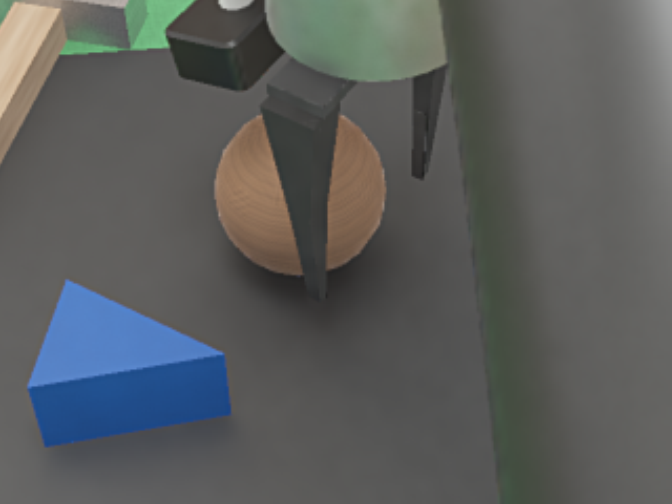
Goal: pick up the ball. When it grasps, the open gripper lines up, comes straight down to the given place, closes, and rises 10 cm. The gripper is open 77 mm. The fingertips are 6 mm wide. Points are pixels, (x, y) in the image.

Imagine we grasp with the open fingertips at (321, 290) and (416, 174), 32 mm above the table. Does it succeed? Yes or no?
No
